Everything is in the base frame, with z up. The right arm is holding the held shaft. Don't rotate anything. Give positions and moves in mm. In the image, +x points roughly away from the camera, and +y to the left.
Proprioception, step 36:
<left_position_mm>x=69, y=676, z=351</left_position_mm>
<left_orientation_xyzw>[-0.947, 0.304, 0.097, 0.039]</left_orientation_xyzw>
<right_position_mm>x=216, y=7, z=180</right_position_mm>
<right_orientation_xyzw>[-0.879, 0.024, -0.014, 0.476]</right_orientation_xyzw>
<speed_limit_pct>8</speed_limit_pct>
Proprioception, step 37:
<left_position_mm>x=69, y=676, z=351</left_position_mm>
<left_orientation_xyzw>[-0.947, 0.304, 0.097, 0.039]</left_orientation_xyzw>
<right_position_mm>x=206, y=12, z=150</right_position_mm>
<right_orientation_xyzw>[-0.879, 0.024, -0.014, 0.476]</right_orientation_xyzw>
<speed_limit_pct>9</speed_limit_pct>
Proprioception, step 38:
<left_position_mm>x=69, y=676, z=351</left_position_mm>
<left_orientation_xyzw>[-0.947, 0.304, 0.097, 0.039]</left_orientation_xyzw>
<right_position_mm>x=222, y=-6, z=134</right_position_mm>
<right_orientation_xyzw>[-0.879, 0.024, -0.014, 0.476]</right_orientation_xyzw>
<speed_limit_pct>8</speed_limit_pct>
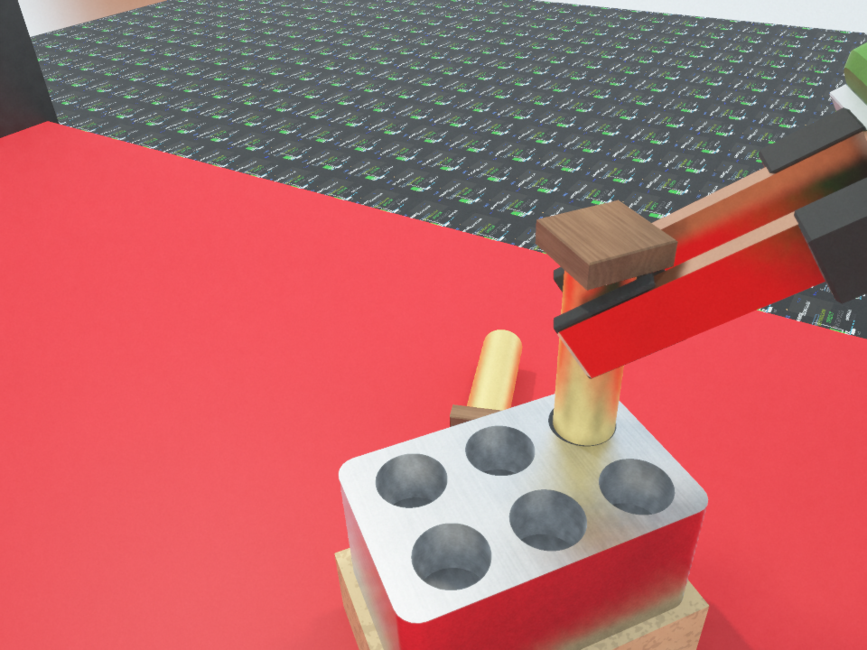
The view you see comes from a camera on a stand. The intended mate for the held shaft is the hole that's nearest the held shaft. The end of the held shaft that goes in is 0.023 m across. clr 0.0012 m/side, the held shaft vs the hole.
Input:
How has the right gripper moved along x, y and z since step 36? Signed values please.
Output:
x=6, y=-13, z=-46
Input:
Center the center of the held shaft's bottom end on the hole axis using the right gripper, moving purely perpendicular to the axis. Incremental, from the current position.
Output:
x=1, y=1, z=0
